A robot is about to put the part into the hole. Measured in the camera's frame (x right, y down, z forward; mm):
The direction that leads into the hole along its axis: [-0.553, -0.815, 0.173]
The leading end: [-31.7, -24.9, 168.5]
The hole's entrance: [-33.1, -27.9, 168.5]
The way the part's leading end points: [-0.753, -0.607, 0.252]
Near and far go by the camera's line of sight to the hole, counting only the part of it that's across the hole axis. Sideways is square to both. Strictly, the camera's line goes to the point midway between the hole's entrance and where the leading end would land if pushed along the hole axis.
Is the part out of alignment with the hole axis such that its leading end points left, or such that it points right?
Left

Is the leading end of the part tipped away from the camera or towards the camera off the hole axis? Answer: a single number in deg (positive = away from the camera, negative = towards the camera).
7

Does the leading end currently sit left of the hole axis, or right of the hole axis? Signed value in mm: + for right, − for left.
-0.4

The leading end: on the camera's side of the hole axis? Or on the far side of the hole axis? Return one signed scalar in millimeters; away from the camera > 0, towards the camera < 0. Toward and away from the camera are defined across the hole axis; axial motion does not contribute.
0.7
